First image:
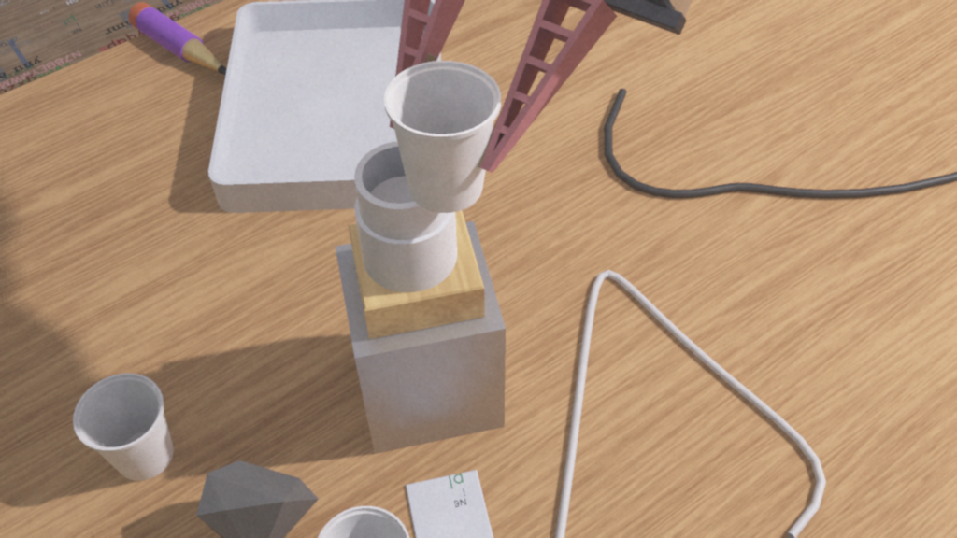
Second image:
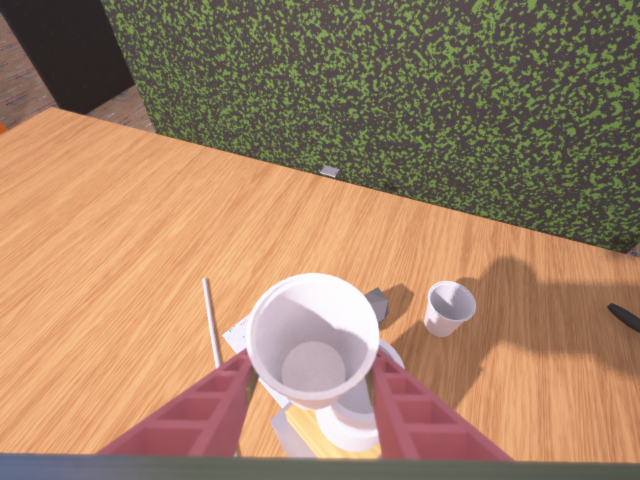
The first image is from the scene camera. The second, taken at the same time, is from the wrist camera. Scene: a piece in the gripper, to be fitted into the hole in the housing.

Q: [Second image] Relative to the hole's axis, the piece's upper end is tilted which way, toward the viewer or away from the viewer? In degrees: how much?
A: 3 degrees toward
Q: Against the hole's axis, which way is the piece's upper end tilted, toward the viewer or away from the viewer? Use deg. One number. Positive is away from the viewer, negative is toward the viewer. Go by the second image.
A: -3
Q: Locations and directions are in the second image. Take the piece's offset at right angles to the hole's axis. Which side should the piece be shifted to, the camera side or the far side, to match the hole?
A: The far side, 4 mm.
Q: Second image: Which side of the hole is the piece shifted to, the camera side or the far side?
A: The camera side, 4 mm.
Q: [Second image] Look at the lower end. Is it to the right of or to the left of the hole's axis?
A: Left
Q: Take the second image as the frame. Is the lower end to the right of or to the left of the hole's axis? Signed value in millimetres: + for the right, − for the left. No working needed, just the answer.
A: -20
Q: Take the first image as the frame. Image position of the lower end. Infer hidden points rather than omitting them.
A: x=445, y=186
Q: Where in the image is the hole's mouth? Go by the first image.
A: x=401, y=174
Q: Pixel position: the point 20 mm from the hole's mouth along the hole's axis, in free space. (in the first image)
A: x=397, y=137
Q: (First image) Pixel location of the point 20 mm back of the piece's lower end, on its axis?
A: x=444, y=148
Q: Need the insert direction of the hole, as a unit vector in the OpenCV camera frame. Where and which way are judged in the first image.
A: [0.01, 0.61, 0.79]
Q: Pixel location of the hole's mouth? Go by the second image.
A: x=362, y=373
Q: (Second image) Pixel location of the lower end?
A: x=313, y=373
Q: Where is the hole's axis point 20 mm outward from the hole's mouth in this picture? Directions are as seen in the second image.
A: x=367, y=355
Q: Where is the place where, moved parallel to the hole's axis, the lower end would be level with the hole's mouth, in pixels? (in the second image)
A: x=313, y=375
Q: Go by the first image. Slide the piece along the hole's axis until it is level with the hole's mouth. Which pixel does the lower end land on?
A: x=446, y=192
